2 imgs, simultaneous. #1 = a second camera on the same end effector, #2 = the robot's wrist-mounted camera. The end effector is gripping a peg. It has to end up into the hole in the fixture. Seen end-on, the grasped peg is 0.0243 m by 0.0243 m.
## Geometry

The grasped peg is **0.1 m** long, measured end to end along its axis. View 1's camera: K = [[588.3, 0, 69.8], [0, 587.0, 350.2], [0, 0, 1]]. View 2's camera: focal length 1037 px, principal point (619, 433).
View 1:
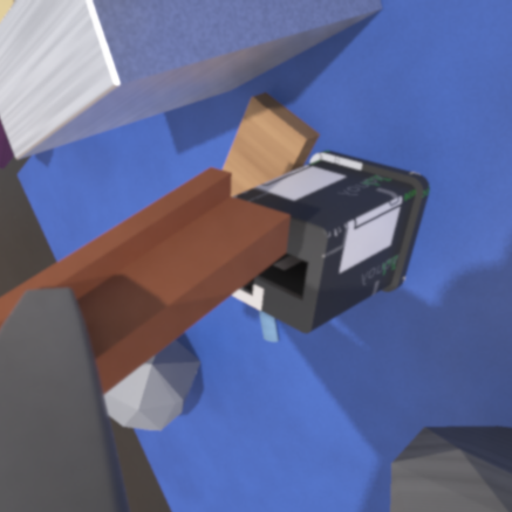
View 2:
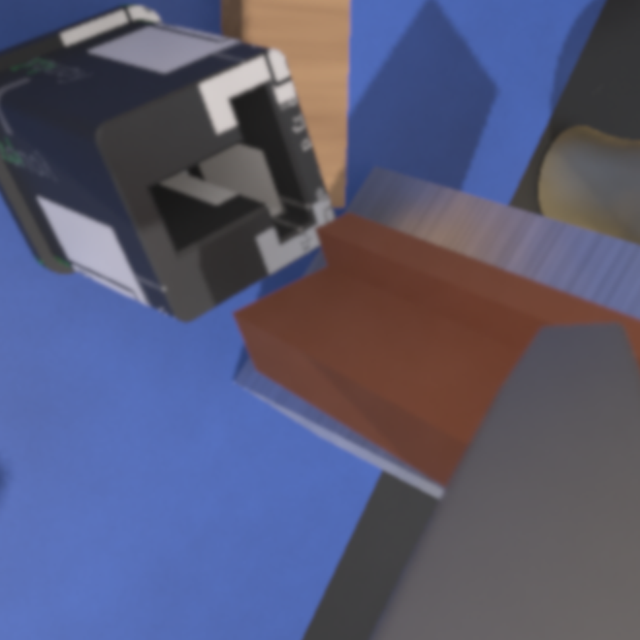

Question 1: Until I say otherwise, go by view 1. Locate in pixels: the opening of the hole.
(268, 265)
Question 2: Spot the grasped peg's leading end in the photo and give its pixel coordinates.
(250, 218)
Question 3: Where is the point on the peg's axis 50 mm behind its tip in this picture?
(117, 312)
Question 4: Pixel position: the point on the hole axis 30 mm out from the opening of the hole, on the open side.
(192, 303)
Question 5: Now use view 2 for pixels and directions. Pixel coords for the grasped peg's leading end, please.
(305, 307)
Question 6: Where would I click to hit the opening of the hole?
(231, 188)
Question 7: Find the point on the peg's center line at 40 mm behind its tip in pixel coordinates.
(448, 379)
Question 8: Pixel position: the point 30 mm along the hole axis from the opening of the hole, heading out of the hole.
(355, 231)
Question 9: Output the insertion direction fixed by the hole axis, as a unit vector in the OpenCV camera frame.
[-0.79, -0.33, 0.52]
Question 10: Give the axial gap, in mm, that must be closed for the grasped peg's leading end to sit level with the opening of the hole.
11 mm
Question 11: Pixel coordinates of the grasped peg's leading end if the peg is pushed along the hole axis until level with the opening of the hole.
(265, 290)
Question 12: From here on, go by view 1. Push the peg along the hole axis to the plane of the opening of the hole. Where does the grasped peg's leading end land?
(278, 205)
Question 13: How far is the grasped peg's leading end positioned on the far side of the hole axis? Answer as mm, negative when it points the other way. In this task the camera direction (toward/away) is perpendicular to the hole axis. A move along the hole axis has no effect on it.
-13
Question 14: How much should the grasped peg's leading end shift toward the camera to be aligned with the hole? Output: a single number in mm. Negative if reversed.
-13
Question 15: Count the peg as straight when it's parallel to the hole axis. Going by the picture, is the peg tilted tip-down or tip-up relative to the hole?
tip-up
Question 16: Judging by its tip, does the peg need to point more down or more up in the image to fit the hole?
down
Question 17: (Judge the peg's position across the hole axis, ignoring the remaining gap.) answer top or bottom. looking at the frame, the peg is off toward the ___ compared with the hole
top
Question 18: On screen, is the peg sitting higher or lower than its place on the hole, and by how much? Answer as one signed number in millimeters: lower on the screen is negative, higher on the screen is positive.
+14 mm
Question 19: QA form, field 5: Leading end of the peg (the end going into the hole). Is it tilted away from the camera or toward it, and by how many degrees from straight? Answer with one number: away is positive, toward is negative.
2°
